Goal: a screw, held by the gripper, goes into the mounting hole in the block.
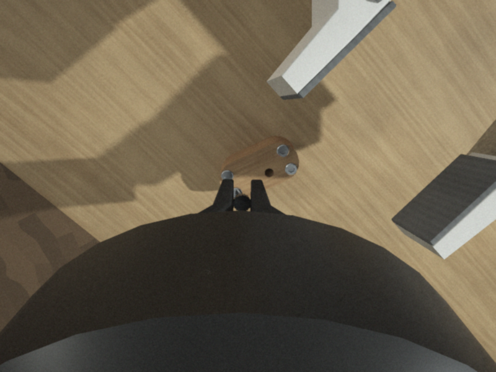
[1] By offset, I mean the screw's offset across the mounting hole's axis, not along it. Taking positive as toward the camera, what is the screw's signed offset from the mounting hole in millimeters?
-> -2.0 mm

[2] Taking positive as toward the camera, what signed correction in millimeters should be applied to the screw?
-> +2.0 mm

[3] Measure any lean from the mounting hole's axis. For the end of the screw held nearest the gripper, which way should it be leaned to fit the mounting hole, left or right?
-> left

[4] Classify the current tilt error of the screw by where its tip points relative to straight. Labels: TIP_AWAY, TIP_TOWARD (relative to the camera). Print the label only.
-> TIP_AWAY

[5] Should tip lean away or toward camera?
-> toward

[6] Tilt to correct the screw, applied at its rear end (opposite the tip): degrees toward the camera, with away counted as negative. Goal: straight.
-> -5°

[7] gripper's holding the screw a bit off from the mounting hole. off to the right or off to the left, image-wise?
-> to the left

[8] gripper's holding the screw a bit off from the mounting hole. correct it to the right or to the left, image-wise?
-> to the right

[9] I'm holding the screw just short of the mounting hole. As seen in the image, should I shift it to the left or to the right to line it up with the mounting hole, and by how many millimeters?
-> To the right, 14.8 mm
